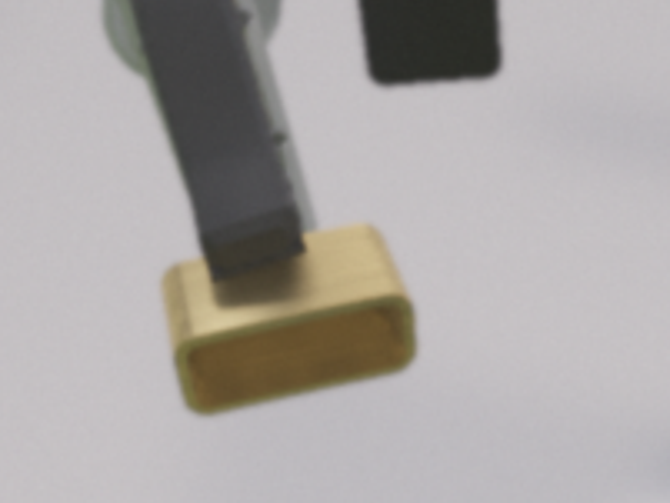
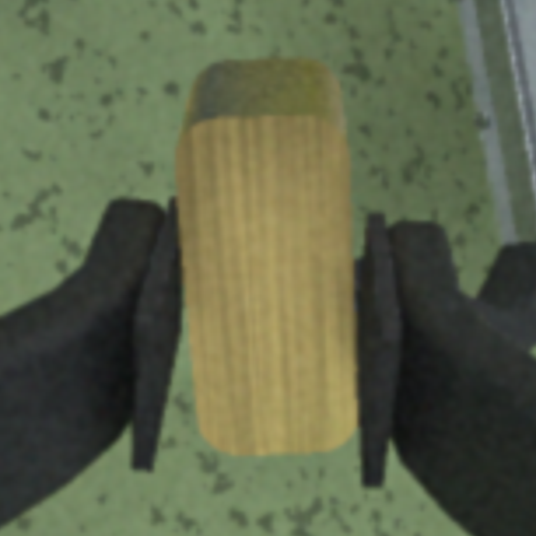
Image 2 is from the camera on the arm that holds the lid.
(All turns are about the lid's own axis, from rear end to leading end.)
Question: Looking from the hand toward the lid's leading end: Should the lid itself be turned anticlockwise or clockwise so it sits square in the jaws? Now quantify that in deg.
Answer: 7 deg clockwise
